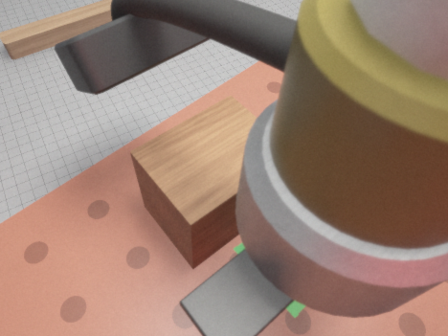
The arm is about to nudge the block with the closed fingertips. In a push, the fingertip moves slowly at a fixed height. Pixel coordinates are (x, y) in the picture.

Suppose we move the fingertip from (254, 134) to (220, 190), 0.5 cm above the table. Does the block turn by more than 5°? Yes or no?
No

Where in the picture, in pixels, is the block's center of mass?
(211, 182)

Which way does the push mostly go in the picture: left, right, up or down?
down
